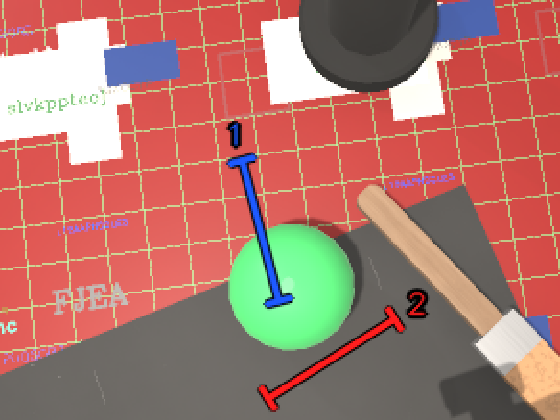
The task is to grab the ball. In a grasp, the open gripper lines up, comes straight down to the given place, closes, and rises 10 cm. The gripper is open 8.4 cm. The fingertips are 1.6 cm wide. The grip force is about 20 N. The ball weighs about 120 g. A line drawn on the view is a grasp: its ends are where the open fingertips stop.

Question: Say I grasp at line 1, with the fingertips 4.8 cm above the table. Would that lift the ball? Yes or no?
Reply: No
